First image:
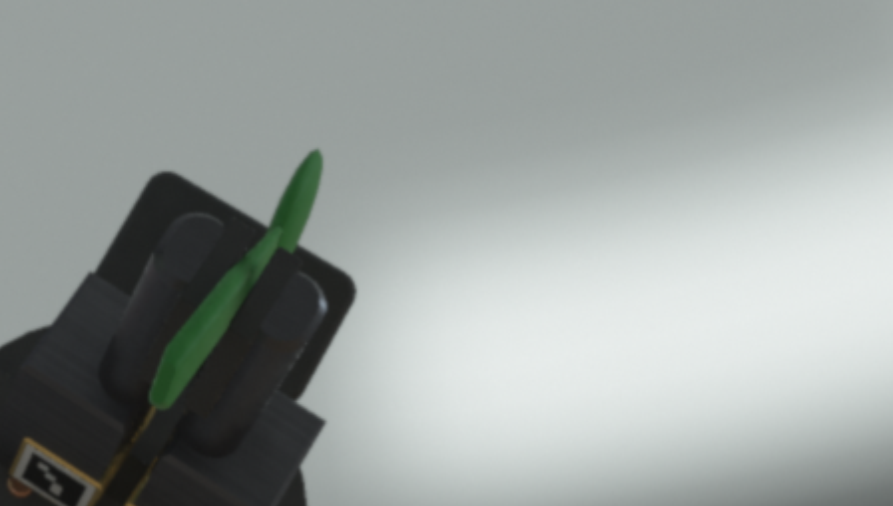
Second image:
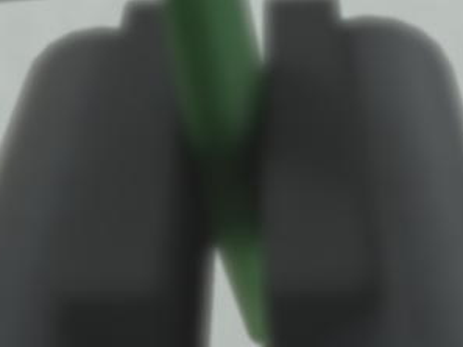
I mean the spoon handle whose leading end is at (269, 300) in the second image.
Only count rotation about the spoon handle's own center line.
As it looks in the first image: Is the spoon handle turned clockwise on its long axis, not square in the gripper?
no
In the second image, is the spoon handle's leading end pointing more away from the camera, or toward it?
away
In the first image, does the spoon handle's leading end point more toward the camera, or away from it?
toward
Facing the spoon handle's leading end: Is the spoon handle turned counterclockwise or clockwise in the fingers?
counterclockwise
